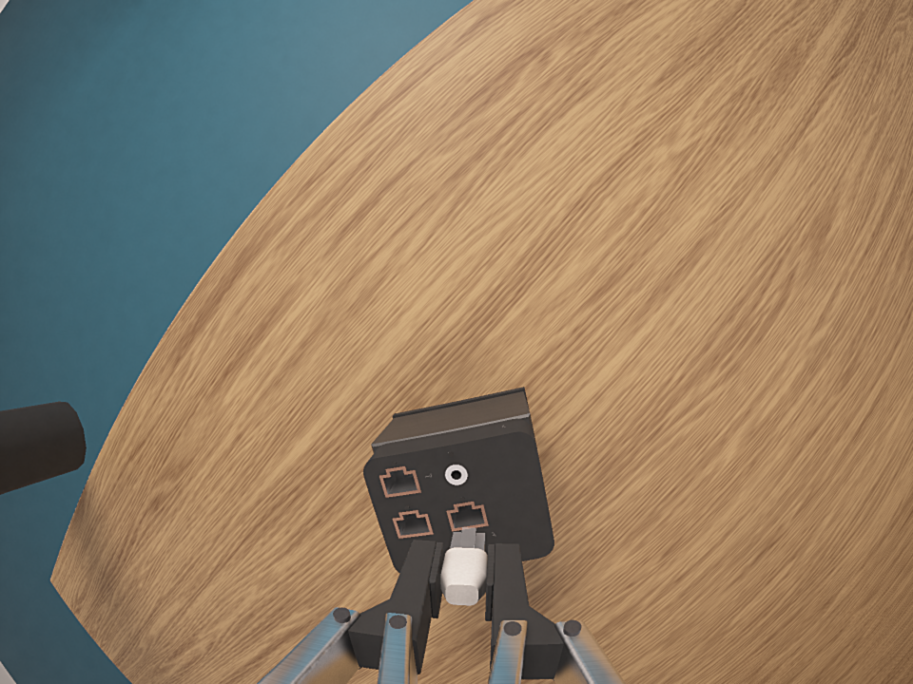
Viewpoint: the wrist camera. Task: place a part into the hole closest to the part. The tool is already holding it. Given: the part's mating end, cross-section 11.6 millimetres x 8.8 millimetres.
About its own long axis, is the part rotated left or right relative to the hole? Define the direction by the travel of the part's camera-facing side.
Right
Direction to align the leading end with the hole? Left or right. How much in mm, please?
Left, 1.7 mm
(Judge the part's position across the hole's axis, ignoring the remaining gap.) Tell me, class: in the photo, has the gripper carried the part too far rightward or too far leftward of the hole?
It has carried it too far rightward.
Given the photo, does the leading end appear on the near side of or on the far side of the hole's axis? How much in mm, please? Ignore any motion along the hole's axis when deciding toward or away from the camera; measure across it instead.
Far side, 4.2 mm
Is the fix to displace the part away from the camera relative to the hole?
No
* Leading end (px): (469, 539)
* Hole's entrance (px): (467, 518)
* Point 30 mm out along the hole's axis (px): (461, 561)
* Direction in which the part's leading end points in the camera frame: [0.09, -0.09, 0.99]
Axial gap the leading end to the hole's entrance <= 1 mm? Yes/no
No
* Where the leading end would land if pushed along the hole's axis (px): (470, 527)
